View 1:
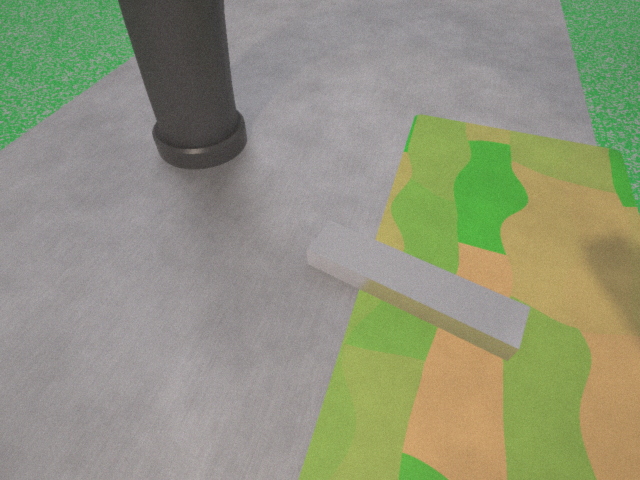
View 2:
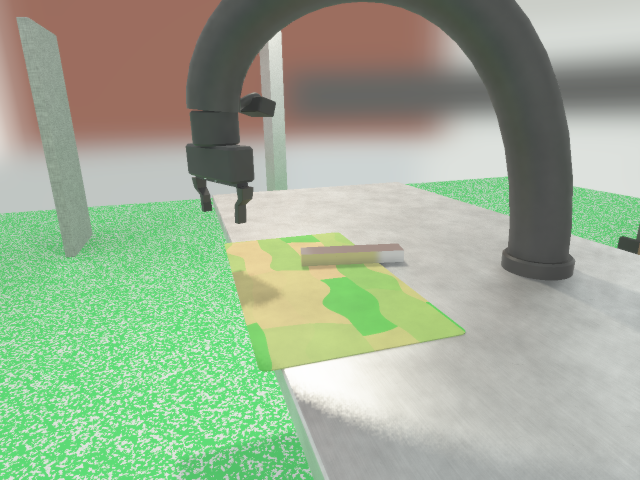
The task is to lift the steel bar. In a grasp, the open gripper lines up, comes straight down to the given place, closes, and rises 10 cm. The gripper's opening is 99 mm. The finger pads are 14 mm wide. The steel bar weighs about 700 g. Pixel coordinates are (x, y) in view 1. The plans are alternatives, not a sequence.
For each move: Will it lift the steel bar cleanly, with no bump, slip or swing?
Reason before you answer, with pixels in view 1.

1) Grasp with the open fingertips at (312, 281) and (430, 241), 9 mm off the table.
Way in: clear.
The fingers overlap it by 9 mm from their tips.
Width at the pads: 48 mm
Once gripped, the pads press on it about 30° from head-on.
Weight: about 700 g
Center of mass: (409, 283), 36 mm horizontally from the middle of where it's gripped
That's more twist than the pads can resist.
Answer: No

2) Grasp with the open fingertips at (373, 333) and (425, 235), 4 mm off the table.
Way in: clear.
The fingers overlap it by 14 mm from their tips.
Width at the pads: 33 mm
Once gripped, the pads press on it head-on.
Weight: about 700 g
Center of mass: (409, 283), 7 mm horizontally from the middle of where it's gripped
The pads can hold that.
Answer: Yes

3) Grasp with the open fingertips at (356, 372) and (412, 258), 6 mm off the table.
Way in: clear.
The fingers overlap it by 12 mm from their tips.
Width at the pads: 33 mm
Once gripped, the pads press on it head-on.
Weight: about 700 g
Center of mass: (409, 283), 7 mm horizontally from the middle of where it's gripped
The pads can hold that.
Answer: Yes
